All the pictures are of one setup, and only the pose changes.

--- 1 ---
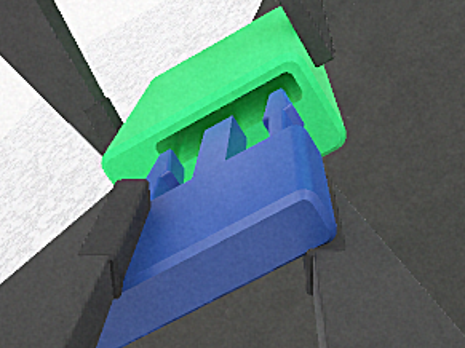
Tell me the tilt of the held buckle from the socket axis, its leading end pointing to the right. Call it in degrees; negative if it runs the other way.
0
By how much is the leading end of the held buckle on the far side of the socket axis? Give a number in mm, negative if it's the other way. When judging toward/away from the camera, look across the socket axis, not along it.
0
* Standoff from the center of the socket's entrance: 7 mm

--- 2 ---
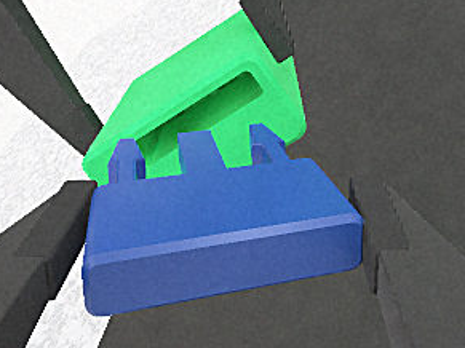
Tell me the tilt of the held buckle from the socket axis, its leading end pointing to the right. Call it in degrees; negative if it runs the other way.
-11
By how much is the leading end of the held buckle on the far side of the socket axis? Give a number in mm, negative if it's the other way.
-3
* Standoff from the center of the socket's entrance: 18 mm

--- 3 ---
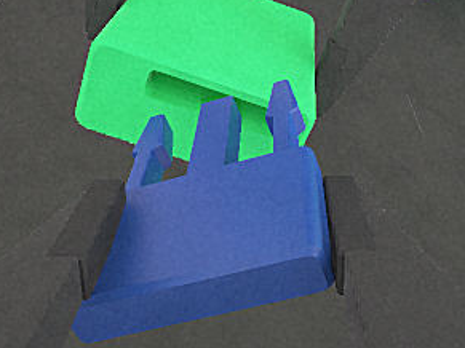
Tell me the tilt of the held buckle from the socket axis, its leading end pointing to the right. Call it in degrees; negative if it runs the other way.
-4
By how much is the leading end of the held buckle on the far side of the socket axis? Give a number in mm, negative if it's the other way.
-6
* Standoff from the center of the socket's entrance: 10 mm

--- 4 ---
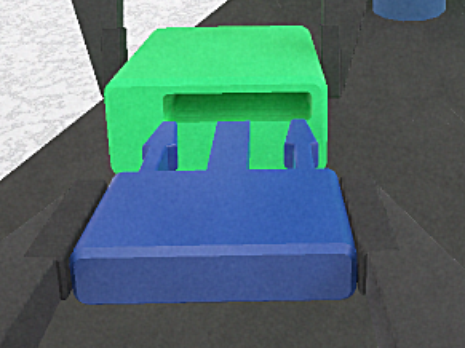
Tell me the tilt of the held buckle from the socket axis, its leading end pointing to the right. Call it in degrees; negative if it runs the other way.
0
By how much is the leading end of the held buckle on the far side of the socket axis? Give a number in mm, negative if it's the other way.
0
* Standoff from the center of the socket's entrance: 16 mm

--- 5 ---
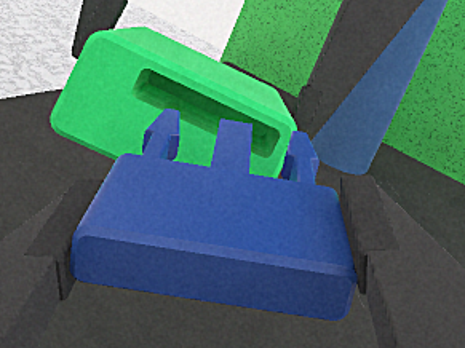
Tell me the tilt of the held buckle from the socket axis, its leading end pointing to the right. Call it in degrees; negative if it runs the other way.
3
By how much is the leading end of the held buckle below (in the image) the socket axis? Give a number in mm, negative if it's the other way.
3
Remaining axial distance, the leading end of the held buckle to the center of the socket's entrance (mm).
Unclear from nearly end-on: probably 4 to 19 mm. A side view would help.
